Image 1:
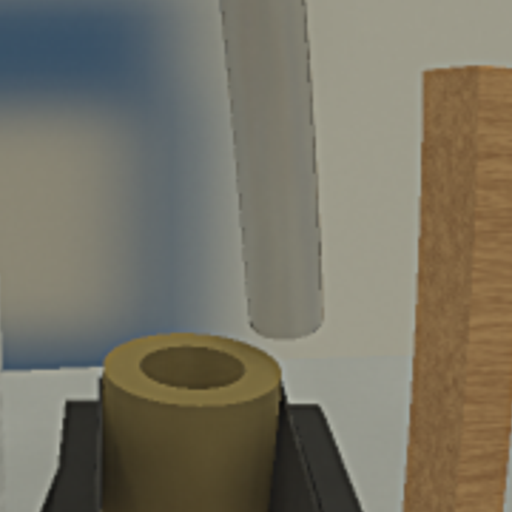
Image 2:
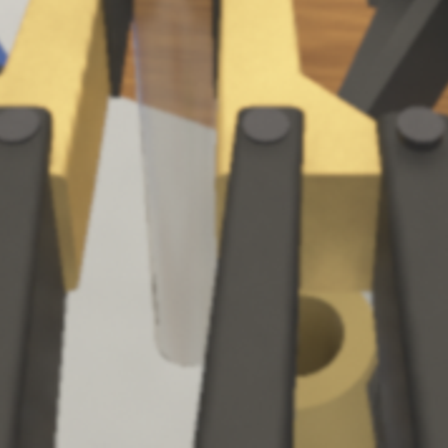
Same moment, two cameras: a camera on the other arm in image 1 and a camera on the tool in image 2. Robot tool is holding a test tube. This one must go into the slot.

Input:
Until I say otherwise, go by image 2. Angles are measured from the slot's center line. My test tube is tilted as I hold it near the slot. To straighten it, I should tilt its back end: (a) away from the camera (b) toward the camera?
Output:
a
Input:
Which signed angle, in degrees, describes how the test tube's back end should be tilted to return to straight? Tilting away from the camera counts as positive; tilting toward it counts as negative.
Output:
+2°
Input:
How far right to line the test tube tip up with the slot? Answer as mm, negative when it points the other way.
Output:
17.8
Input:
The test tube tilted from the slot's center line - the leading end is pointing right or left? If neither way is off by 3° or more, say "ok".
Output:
left
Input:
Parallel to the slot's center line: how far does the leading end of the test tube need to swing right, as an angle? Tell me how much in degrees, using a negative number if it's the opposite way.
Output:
9
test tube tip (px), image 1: [286, 324]
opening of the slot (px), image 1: [192, 366]
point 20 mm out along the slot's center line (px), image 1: [198, 236]
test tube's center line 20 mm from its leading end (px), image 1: [278, 203]
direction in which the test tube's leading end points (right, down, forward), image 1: [0.13, 0.83, 0.54]
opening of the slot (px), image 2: [299, 335]
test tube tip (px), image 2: [190, 338]
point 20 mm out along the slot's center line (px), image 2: [281, 255]
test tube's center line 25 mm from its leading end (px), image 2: [185, 237]
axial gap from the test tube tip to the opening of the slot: 3.2 mm
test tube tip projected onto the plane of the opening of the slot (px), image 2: [193, 350]
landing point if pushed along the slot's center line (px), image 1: [284, 343]
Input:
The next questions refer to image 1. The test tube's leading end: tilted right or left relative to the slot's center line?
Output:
right
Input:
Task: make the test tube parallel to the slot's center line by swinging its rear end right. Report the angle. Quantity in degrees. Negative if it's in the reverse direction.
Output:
7
